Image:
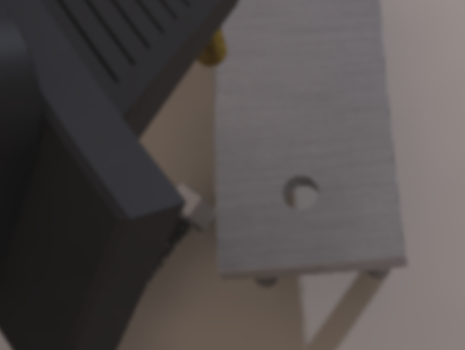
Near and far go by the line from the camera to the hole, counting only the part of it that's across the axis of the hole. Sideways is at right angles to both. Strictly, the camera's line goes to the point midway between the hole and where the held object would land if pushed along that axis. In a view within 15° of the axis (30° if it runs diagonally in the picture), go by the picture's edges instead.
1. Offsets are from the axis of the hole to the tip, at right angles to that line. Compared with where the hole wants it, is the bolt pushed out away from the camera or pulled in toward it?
Pushed out
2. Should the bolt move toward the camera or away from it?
toward
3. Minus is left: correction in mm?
6.1 mm
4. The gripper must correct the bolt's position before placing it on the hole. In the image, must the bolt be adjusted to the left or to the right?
To the right
